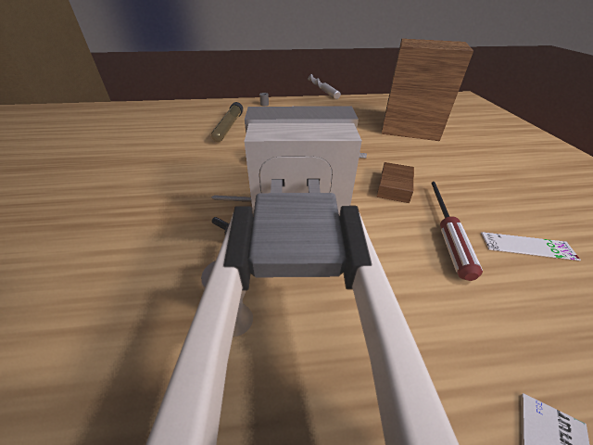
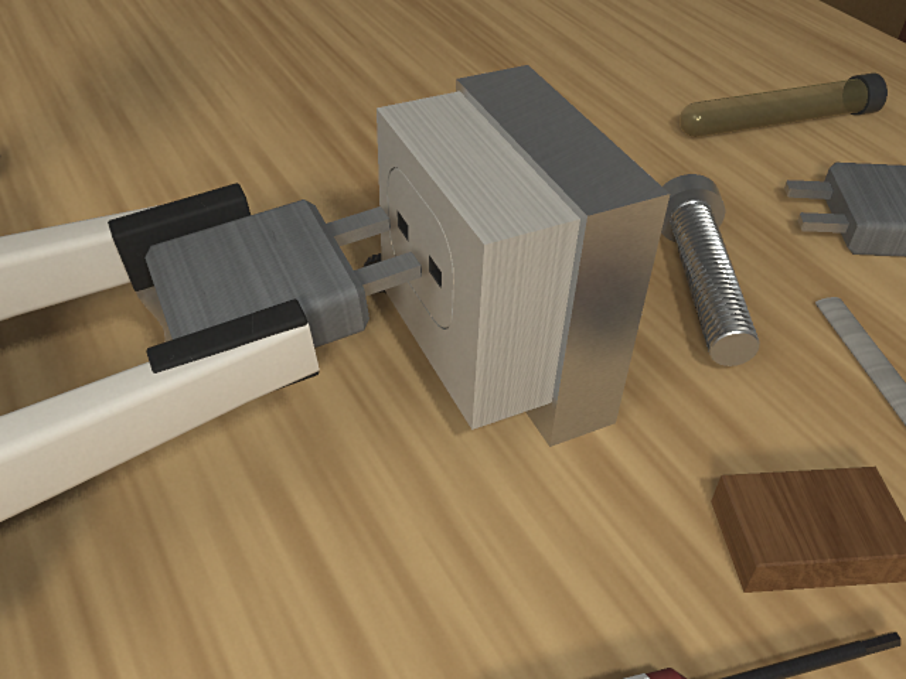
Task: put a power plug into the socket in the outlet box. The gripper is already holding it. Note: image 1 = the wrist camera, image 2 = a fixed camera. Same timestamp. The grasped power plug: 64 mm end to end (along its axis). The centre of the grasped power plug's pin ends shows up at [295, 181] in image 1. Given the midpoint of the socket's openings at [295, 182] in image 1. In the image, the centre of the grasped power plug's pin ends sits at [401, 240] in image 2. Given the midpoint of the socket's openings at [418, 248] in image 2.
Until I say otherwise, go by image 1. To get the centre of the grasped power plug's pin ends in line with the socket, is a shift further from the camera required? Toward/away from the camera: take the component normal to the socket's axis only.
yes
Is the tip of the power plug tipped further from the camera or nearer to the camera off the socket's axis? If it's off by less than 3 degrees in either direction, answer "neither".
nearer
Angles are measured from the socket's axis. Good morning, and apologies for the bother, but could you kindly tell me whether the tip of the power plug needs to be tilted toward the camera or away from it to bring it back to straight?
Away
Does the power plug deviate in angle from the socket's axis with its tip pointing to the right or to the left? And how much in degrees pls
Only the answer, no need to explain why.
1 degree right
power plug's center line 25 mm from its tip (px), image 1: [295, 210]
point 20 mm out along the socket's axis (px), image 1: [296, 201]
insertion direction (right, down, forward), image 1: [-0.02, -0.67, 0.74]
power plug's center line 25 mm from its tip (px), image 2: [313, 268]
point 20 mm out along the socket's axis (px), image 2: [349, 266]
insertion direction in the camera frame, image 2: [0.91, -0.27, 0.32]
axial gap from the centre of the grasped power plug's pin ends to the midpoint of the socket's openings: 4.8 mm
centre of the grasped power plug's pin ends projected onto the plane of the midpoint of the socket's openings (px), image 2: [417, 236]
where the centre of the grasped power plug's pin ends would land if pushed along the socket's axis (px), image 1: [294, 177]
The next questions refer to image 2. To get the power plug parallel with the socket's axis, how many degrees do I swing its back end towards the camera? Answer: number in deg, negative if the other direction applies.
4
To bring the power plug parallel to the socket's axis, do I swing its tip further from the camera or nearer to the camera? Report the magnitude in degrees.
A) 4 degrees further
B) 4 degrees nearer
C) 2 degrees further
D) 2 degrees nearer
A
